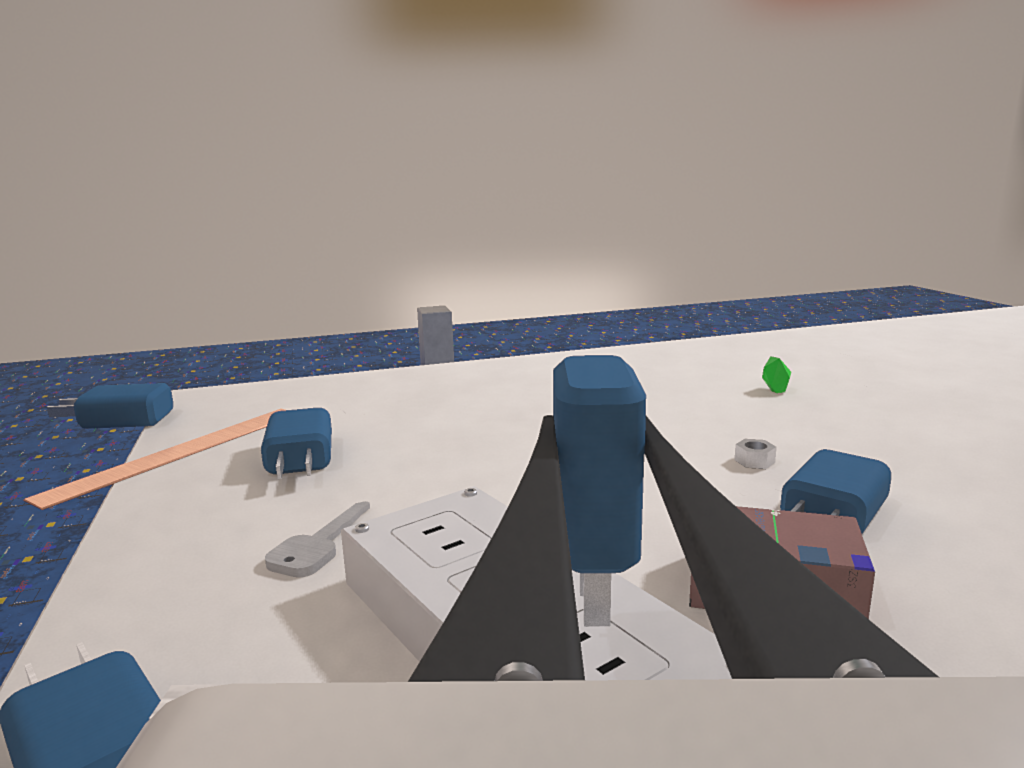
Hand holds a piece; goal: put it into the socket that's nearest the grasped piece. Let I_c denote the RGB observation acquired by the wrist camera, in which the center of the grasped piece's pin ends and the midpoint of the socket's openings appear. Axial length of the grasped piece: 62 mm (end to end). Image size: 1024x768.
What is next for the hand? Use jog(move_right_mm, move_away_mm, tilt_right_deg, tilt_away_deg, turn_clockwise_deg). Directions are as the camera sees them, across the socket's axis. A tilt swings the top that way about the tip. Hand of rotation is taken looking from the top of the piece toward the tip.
jog(-0.1, -0.2, 0, 0, -37)
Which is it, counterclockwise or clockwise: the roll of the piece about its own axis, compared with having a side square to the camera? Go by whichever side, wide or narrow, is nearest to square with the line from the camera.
Counterclockwise
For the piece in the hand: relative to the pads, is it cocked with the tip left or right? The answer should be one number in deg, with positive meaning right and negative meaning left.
0
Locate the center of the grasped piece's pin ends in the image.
[594, 609]
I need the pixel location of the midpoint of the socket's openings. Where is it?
[593, 652]
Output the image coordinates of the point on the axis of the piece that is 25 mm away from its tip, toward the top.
[595, 519]
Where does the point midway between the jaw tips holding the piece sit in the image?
[593, 421]
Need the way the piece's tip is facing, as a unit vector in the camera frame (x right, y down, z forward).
[0.02, 0.95, 0.30]
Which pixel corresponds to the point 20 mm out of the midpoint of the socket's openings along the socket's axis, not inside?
[594, 583]
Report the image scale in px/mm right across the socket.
4.0
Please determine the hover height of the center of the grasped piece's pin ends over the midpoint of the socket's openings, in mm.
12.3
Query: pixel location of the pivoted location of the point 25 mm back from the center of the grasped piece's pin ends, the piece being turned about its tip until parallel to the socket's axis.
[595, 519]
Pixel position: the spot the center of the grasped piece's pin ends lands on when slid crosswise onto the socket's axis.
[593, 610]
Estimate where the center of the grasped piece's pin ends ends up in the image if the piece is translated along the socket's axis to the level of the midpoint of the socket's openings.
[594, 651]
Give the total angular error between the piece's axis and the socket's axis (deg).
0
